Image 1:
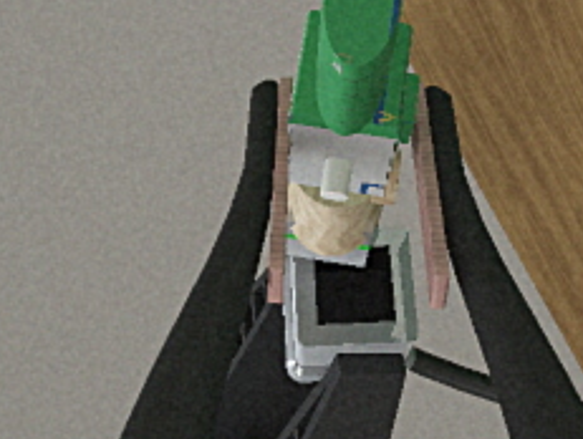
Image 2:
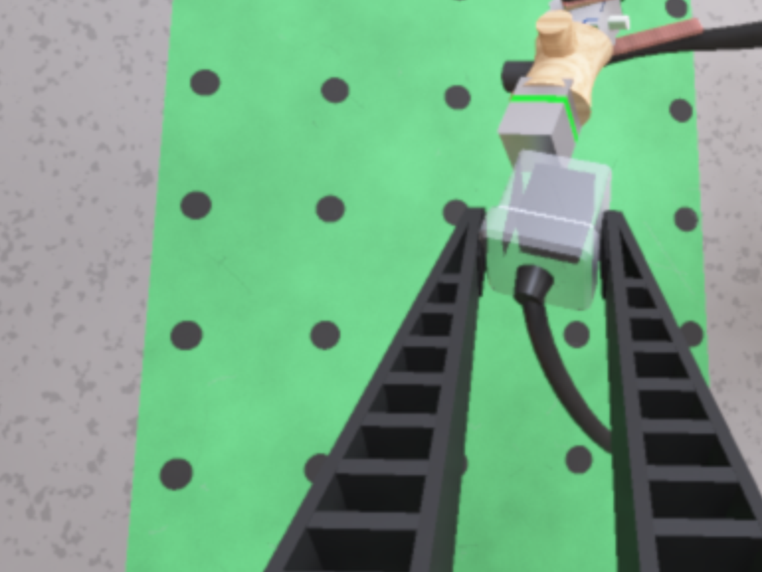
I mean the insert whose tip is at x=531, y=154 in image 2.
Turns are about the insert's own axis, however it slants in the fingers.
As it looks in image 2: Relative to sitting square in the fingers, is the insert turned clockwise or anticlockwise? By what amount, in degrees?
7° anticlockwise
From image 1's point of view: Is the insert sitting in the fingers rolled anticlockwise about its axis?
no
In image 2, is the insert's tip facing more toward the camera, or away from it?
toward
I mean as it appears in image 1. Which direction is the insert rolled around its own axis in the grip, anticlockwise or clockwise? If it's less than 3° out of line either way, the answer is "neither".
clockwise
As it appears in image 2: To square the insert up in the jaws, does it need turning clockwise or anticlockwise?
clockwise
